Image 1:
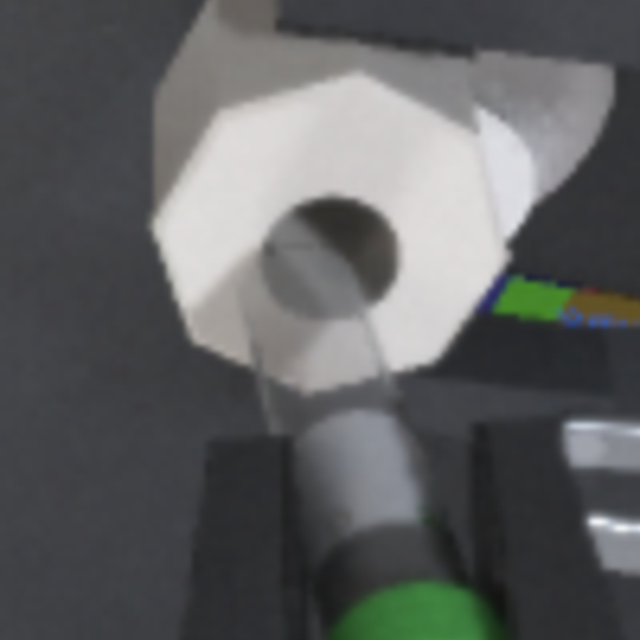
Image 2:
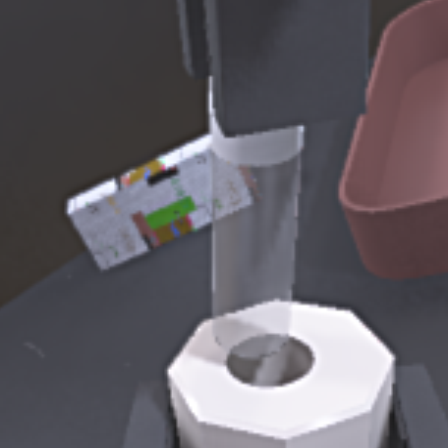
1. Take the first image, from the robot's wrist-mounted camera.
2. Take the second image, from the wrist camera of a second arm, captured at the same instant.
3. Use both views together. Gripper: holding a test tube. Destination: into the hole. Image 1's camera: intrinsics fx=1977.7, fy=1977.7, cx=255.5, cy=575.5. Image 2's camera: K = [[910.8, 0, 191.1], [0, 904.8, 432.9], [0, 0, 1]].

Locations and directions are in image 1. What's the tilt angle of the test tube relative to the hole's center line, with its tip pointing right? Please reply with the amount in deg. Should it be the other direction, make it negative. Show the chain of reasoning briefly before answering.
Tip at (298, 295)
50 mm back along its center line: (377, 545)
If it were straight, that would be at (322, 576)
The difference has a component of 57.1 px right
At about 11.19 px/mm, that's 57.1 / 11.19 = 5.1 mm
Its rear end leans asin(5.1 / 50) = 6° that way, so its tip points left
Answer: -6
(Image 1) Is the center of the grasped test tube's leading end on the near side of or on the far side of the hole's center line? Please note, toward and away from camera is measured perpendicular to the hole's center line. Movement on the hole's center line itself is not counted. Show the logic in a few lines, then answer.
Image 1: tip at (298, 295), hole at (330, 260)
Image 2: tip at (251, 336), hole at (270, 359)
Let g be the gap along the axis, d the offset away from image 1's camera, and s the offset to the right in image 1
s ≈ -3.9 mm
In image 1 it looks 3.3 mm out along the axis: 0.49 g + 0.87 d + 0.02 s = 3.3
In image 2 it looks 4.4 mm out along the axis: 0.8 g - 0.14 d - 0.59 s = 4.4
Solving: g = 3.0 mm, d = 2.2 mm
Answer: far side
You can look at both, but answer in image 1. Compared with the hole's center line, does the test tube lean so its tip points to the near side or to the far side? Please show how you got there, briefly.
Tip at (298, 295)
50 mm back along its center line: (377, 545)
If it were straight, that would be at (322, 576)
The difference has a component of 23.2 px to the near side
At about 8.81 px/mm, that's 23.2 / 8.81 = 2.6 mm
Its rear end leans asin(2.6 / 50) = 3° that way, so its tip points to the far side
Answer: far side
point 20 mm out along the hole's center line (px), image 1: (341, 356)
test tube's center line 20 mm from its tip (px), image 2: (253, 241)
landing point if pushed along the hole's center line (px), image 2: (252, 349)
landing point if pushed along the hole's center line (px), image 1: (296, 281)
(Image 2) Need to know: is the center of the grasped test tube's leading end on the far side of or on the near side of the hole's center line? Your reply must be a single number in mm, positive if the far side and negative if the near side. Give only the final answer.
3.4
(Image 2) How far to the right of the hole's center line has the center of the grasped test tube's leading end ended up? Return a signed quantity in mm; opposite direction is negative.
-3.0
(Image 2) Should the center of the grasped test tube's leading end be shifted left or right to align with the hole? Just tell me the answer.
right
